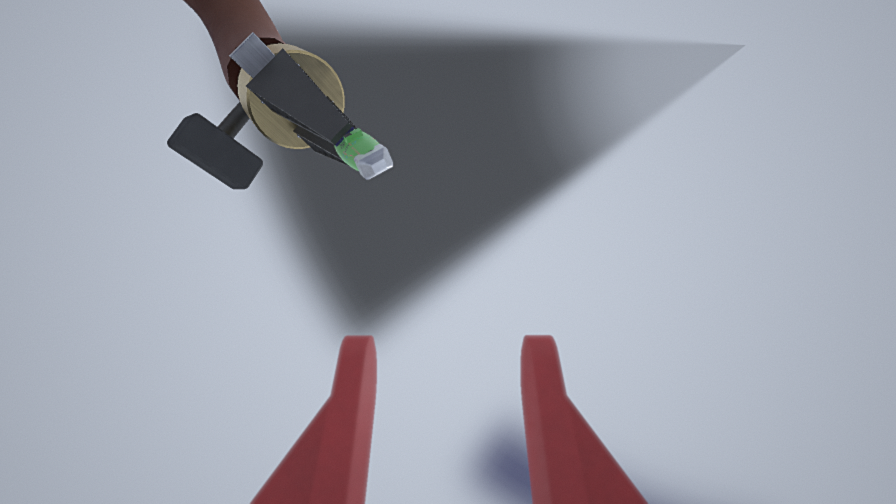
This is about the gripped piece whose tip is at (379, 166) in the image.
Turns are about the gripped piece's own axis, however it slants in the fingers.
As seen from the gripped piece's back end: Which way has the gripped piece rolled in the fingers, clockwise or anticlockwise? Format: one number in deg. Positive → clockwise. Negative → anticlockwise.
-18
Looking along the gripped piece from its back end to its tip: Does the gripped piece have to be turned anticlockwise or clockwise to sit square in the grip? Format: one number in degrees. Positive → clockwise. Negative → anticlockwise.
18
